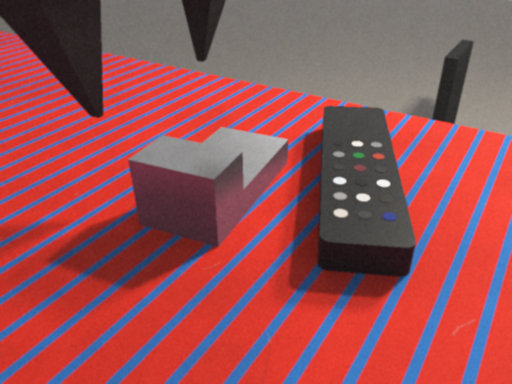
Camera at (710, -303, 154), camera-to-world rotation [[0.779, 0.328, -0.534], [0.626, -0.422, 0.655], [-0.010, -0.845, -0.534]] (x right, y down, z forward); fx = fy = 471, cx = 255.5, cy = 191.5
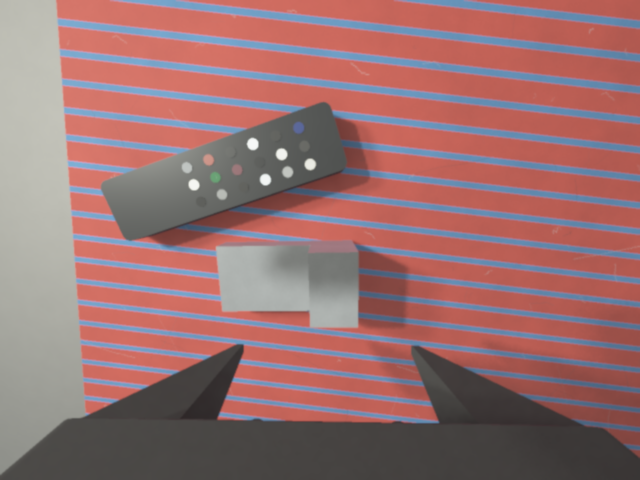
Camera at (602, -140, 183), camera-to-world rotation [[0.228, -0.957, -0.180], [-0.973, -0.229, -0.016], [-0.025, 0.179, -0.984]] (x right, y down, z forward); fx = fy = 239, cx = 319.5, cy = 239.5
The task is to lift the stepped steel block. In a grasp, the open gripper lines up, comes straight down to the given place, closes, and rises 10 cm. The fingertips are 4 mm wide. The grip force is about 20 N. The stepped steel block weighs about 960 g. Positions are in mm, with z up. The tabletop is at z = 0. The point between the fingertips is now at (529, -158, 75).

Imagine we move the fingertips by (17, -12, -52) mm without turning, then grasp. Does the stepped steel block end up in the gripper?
Yes.
